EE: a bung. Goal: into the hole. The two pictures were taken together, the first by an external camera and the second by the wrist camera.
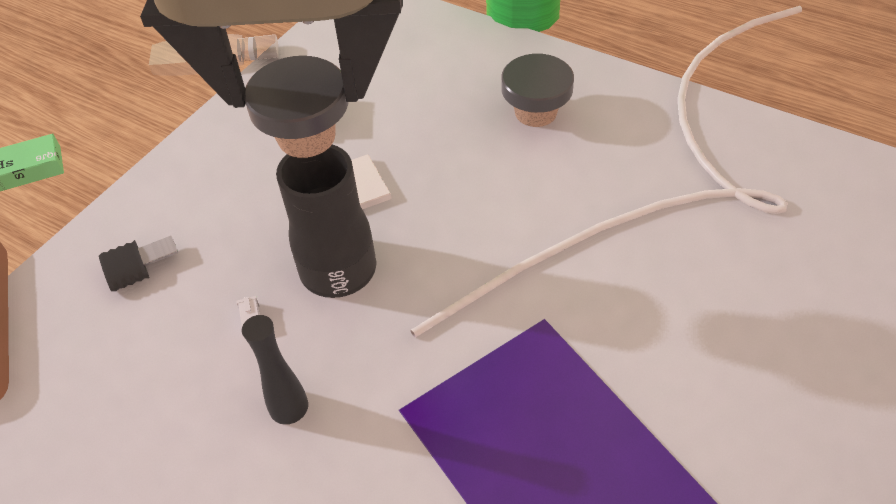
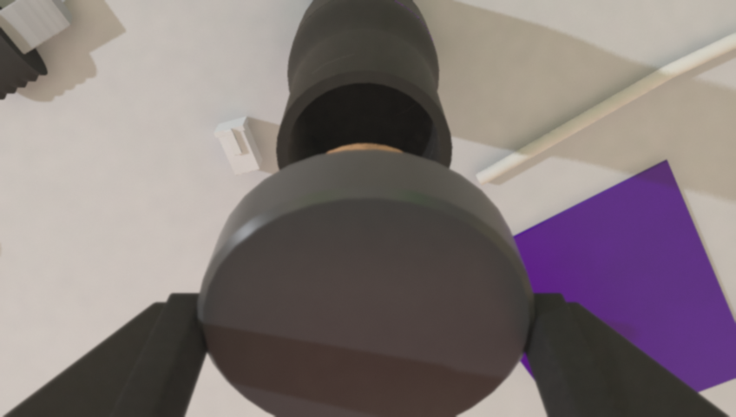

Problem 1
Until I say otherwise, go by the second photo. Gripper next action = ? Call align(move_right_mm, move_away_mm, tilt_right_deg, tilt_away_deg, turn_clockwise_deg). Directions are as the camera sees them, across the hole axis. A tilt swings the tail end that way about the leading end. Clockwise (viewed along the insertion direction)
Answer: align(-0.1, 0.0, 0, 0, 0)
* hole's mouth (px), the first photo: (314, 169)
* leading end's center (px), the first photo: (306, 137)
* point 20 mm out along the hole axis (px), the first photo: (307, 141)
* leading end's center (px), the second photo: (365, 211)
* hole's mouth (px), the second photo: (364, 156)
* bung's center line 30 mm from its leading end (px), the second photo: (366, 323)
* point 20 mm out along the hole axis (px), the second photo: (364, 203)
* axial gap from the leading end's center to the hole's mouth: 0.0226 m
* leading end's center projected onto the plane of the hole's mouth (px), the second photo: (364, 156)
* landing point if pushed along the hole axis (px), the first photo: (314, 169)
